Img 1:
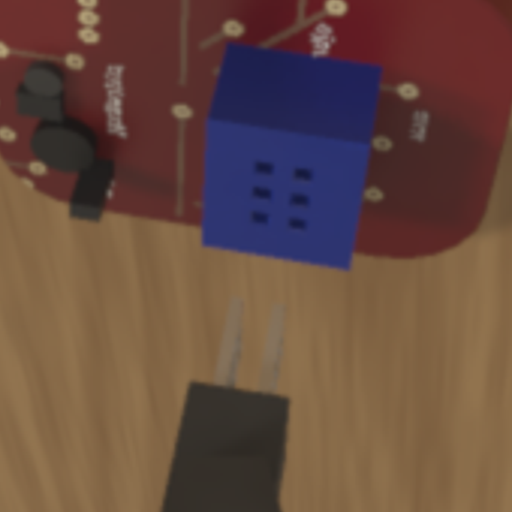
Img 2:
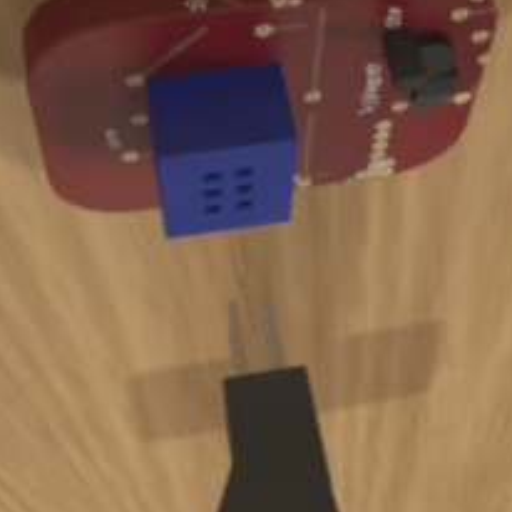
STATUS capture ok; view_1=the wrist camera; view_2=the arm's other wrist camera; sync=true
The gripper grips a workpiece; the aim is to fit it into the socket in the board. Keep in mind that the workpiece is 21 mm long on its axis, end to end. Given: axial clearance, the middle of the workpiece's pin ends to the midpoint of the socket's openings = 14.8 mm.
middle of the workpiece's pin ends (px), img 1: (257, 325)
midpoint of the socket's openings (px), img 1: (281, 198)
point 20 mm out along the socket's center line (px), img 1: (243, 380)
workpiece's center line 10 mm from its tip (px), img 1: (236, 432)
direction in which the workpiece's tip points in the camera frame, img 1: [0.18, -0.78, 0.60]
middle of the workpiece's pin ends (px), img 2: (249, 318)
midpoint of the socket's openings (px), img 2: (228, 191)
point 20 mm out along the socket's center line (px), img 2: (260, 363)
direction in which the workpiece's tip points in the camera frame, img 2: [-0.18, -0.78, 0.60]
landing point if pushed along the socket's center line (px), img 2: (226, 195)
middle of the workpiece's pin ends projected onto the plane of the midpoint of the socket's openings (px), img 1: (284, 194)

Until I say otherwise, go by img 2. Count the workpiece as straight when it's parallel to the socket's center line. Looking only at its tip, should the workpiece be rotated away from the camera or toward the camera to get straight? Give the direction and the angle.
Toward the camera, 6.0°

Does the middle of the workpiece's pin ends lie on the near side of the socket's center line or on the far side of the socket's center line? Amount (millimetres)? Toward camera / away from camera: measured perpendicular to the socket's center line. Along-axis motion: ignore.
far side, 0.6 mm

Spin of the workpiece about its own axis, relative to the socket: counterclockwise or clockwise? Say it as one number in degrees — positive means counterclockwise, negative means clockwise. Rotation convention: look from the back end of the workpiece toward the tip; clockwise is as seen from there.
1.1

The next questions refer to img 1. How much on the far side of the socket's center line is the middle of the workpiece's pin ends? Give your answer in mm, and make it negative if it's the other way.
-0.7

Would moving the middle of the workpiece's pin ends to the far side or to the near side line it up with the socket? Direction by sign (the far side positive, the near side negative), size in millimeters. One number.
0.7
